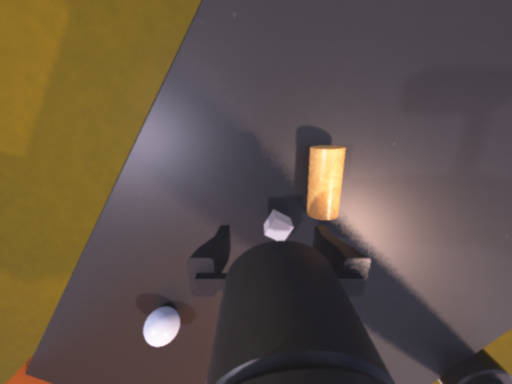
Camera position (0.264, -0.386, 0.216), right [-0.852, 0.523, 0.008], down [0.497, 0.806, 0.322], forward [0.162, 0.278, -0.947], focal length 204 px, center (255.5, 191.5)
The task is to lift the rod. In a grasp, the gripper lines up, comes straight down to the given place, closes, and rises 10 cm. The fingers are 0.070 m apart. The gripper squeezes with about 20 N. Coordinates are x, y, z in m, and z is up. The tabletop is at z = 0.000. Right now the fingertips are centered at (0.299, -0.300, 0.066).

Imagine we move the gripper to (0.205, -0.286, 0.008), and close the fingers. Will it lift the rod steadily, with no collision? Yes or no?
No

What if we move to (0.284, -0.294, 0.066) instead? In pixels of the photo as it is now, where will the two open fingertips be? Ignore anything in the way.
(249, 235) and (333, 235)

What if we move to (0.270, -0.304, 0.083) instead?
(258, 228) and (353, 228)

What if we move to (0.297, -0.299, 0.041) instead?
(236, 223) and (309, 224)

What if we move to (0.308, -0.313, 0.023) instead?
(221, 209) and (289, 209)
